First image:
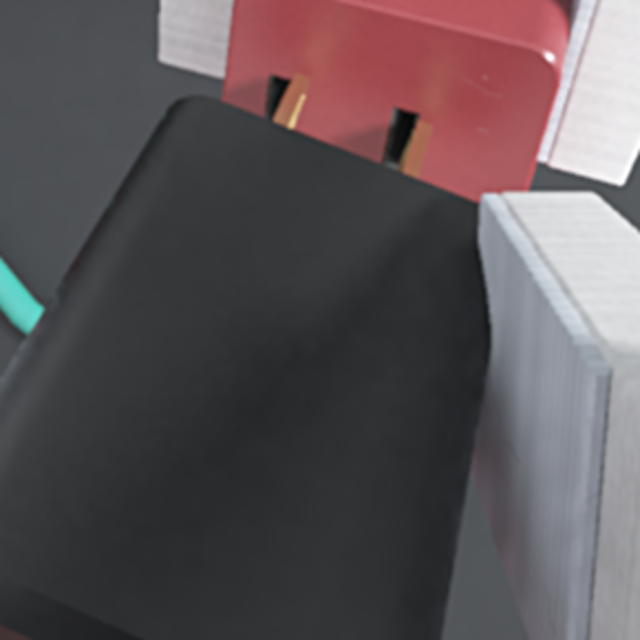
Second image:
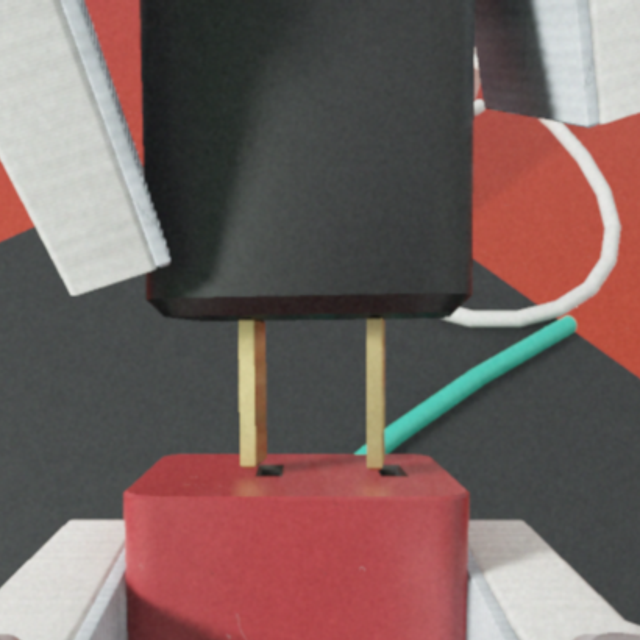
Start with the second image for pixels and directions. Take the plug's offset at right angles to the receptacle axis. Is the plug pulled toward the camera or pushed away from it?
pulled

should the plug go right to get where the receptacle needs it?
yes
